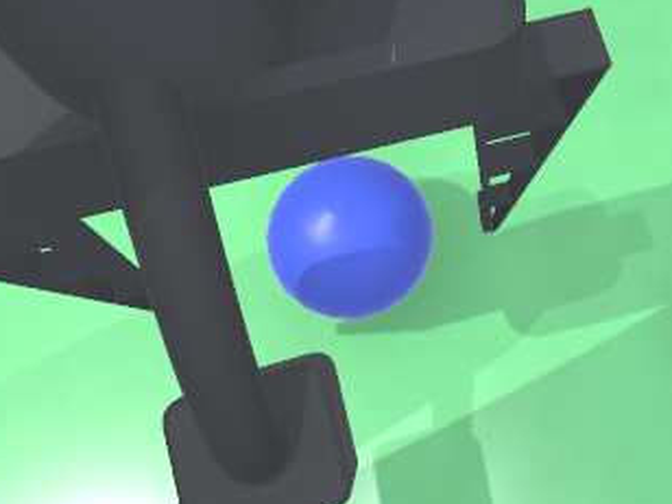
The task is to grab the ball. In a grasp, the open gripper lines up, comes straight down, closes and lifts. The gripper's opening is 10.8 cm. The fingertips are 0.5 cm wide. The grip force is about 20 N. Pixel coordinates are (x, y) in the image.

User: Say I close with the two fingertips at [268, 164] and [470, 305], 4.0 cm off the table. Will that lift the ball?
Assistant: Yes.
